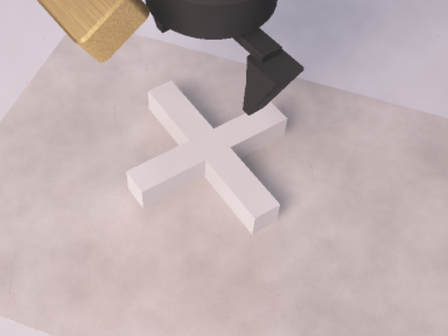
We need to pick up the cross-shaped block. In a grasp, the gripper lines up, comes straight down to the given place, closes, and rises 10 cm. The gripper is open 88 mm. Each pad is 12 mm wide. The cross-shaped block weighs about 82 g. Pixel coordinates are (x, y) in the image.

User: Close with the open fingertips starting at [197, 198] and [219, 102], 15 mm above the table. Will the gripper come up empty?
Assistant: No
